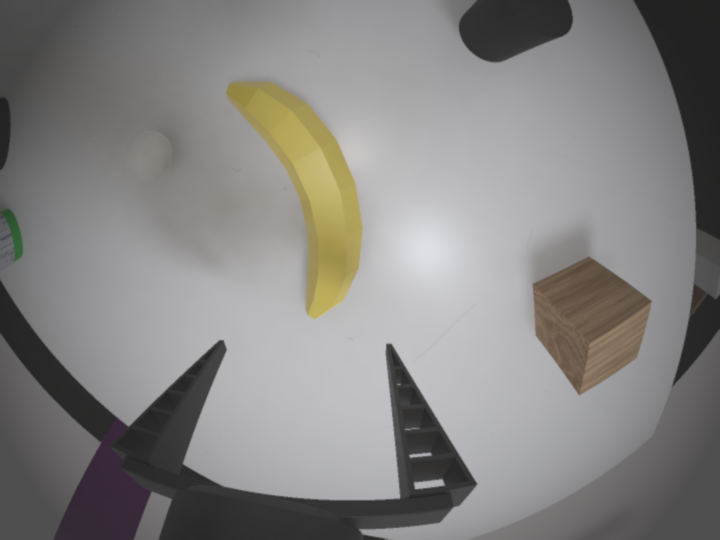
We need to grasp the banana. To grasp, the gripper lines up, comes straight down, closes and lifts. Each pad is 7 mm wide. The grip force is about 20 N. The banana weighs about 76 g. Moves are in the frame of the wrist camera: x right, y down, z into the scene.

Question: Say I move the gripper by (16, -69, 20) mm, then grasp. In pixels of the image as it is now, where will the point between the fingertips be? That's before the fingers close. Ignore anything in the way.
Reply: (334, 219)

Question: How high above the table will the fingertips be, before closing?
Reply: 8 mm

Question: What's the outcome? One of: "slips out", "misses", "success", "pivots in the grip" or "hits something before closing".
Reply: success

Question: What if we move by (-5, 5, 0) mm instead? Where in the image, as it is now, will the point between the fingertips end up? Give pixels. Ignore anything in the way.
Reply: (291, 357)

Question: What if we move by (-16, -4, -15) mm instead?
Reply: (262, 348)
